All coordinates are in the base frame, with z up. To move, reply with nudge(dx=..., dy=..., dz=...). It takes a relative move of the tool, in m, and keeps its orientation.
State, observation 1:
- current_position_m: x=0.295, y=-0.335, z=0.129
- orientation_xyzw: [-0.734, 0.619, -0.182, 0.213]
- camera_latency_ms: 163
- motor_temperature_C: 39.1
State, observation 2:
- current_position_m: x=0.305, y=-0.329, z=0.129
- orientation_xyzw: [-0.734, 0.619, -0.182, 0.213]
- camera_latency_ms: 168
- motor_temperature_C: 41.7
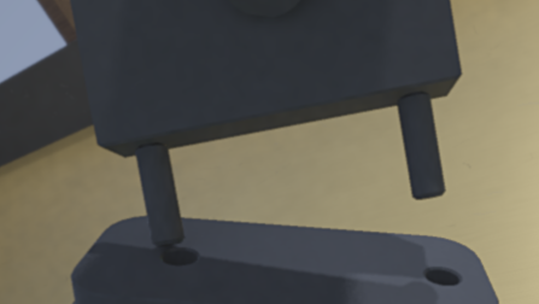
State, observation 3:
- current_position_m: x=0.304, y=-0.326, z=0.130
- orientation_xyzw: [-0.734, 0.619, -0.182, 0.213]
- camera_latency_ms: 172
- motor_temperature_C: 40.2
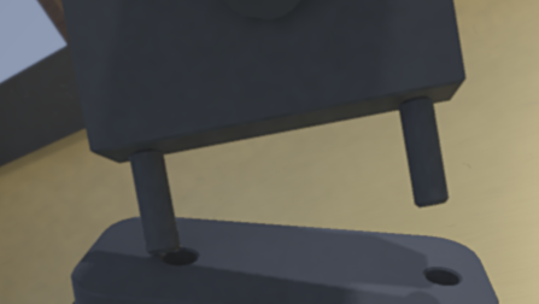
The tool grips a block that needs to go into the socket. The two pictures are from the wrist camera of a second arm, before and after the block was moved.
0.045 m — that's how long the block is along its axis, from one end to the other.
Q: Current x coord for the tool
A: 0.304 m
